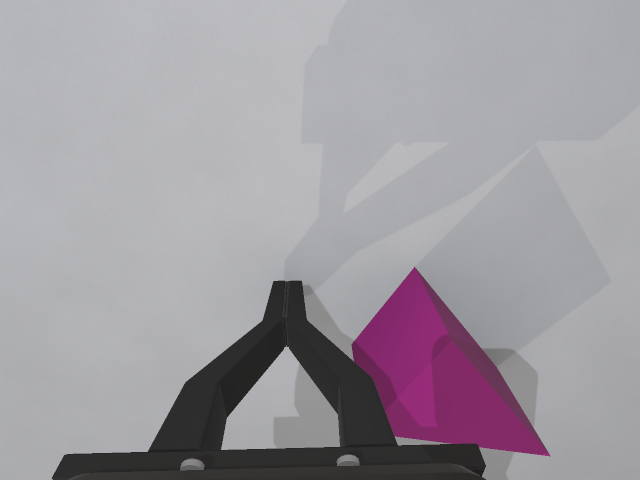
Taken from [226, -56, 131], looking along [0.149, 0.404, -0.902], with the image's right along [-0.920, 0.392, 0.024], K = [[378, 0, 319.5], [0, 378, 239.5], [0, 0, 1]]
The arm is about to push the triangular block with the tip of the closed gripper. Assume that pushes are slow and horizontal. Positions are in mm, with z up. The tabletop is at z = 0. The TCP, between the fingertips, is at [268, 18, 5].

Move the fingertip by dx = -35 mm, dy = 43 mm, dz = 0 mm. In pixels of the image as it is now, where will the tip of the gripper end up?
[405, 343]

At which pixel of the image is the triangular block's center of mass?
[437, 365]

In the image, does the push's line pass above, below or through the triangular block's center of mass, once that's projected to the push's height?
Below it

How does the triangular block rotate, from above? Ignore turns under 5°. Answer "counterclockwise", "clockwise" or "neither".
counterclockwise

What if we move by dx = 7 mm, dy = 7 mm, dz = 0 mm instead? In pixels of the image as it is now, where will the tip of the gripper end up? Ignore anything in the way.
[280, 314]

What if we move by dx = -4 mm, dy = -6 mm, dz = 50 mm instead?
[283, 377]
